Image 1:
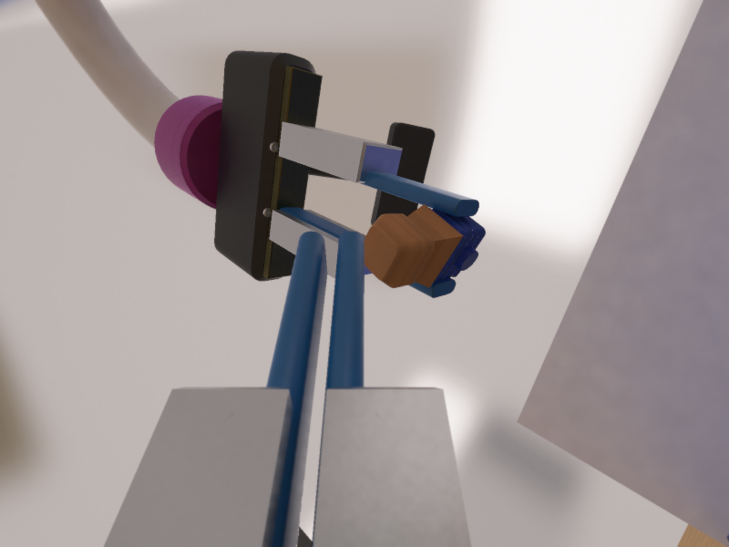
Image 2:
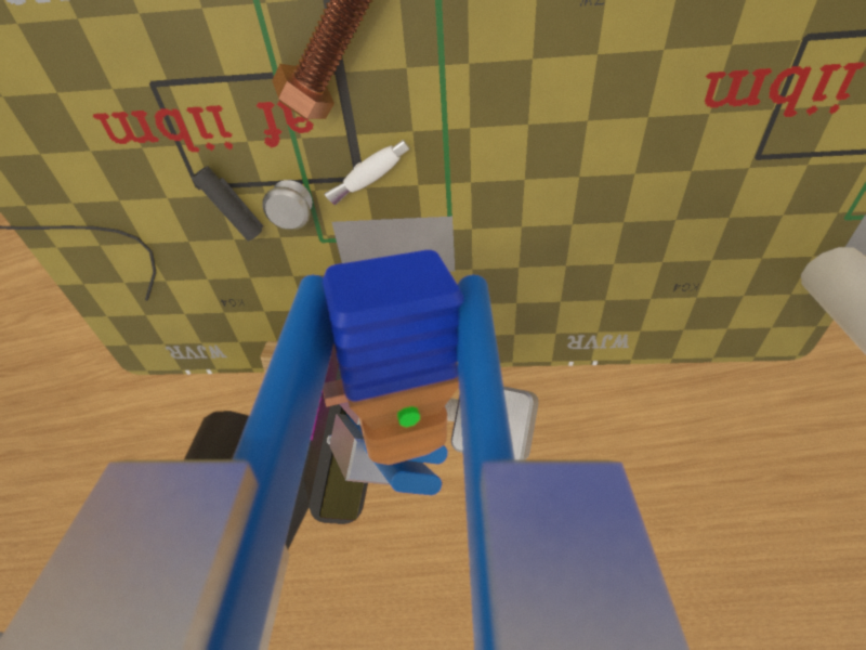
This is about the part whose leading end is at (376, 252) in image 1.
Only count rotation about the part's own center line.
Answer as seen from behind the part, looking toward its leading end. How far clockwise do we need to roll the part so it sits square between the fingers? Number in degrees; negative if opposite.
18
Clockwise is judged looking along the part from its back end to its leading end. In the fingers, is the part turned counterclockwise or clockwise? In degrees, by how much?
18° counterclockwise
